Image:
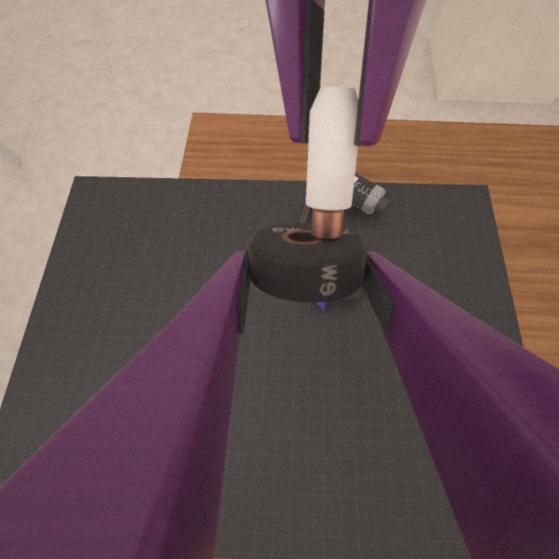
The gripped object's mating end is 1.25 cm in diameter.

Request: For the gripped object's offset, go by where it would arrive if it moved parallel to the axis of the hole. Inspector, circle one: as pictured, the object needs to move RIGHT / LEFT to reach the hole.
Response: Left
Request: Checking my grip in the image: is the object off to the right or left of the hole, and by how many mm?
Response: Right, 9.5 mm
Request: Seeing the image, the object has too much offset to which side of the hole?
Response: The right
